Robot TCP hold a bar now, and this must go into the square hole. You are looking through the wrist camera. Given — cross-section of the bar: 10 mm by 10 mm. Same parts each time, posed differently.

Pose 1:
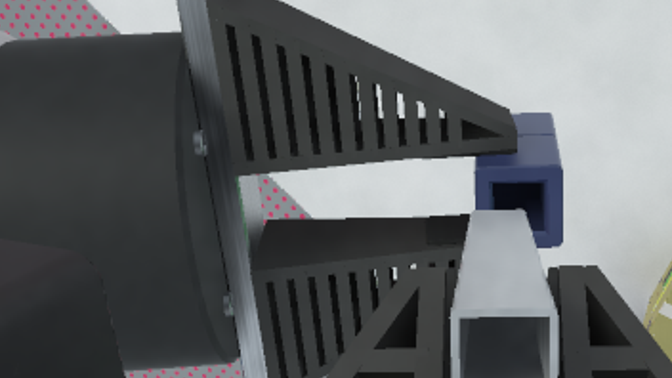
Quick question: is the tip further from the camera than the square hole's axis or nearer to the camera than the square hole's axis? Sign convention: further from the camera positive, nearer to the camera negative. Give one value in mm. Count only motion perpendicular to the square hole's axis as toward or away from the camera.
-2.1
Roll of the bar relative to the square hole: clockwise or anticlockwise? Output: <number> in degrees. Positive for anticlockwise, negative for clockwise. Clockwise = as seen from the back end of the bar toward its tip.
-1
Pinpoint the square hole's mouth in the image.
x=519, y=208

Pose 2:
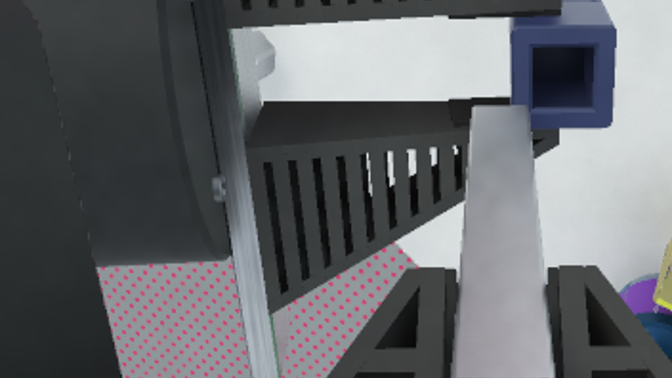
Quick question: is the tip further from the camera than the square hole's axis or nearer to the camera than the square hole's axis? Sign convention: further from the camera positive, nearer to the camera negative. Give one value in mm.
8.2
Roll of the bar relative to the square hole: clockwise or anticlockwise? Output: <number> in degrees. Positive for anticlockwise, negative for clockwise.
0
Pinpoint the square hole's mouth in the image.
x=563, y=78

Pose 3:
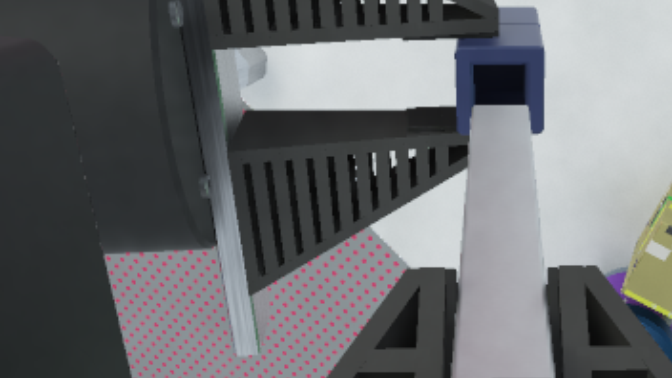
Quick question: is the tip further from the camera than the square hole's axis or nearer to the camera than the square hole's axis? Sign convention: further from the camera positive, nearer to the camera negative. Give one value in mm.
0.0
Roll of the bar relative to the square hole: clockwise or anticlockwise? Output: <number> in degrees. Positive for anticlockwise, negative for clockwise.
0
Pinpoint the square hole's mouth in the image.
x=500, y=92

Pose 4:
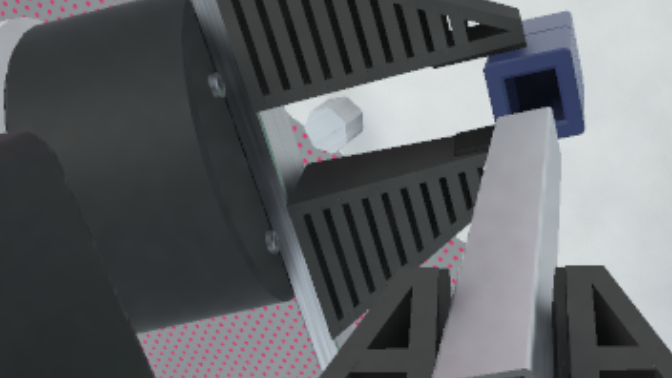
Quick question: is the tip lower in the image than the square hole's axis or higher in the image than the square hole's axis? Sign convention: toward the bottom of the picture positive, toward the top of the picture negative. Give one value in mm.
0.0
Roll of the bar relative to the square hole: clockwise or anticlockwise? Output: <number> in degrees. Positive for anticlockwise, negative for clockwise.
0
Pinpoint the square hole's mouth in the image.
x=534, y=100

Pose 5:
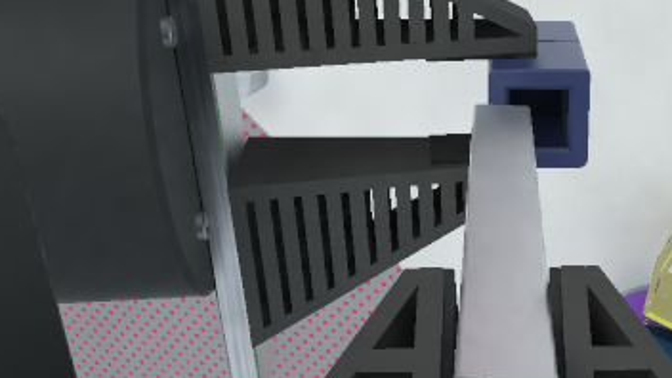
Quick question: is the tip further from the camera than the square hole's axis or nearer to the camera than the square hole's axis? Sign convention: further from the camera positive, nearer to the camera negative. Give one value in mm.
1.7
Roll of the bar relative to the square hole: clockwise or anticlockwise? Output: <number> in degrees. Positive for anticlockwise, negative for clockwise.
-4
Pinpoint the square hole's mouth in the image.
x=538, y=120
